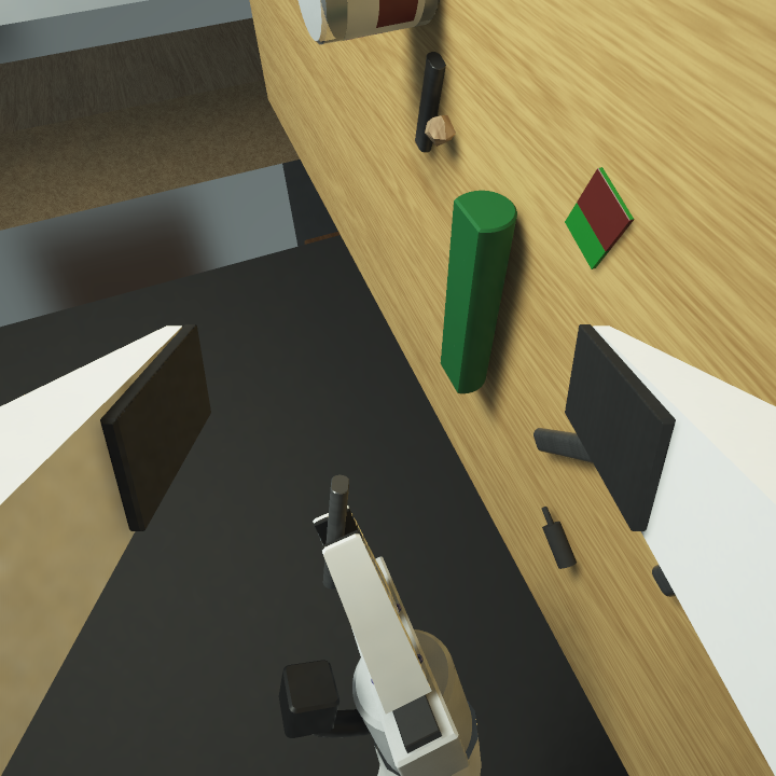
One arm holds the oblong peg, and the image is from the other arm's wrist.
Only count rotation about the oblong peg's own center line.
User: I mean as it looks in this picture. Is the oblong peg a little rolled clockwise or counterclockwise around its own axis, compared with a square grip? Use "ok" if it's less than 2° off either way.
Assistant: Clockwise
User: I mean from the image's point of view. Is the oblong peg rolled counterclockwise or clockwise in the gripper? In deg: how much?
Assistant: Clockwise, 17°
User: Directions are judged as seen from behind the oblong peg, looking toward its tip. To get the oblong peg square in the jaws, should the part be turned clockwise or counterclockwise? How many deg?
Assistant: Clockwise, 17°
